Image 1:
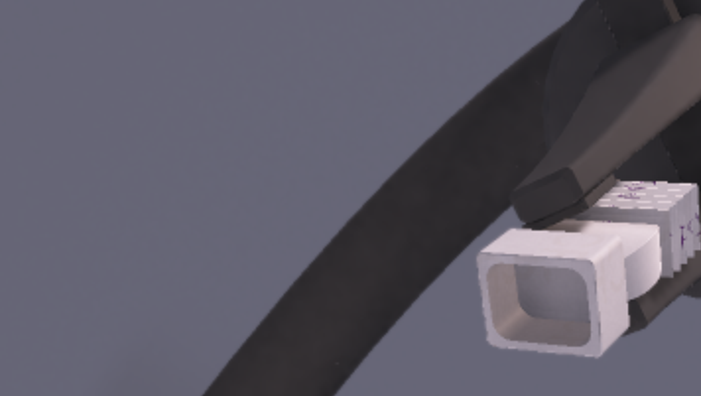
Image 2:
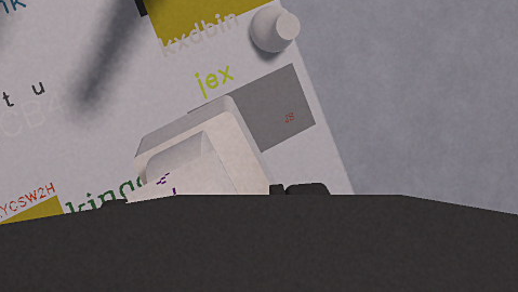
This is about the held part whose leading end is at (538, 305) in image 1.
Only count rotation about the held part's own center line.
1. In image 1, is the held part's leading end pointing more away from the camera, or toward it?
Toward

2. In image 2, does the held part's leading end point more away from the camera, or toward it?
Away

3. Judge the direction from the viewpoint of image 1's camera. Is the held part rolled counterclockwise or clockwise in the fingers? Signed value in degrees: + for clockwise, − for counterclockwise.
+23.1

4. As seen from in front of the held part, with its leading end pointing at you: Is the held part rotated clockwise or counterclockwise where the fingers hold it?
Clockwise
